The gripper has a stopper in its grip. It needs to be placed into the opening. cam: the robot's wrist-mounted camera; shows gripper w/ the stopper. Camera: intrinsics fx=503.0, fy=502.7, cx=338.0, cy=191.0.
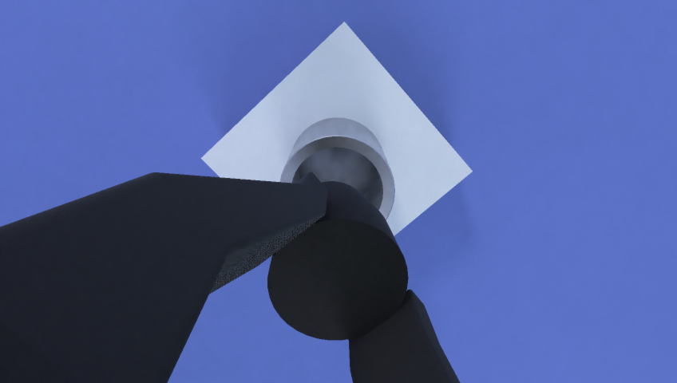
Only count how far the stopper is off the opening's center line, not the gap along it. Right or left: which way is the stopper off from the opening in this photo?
It's off to the left.

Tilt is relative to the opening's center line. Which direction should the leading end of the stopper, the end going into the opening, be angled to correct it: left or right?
right

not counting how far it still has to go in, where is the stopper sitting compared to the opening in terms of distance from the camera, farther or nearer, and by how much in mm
farther, 0.8 mm

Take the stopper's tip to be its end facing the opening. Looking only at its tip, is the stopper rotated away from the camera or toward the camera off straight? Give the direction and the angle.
Toward the camera, 6°

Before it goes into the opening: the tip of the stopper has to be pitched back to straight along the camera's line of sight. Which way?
Away from the lens
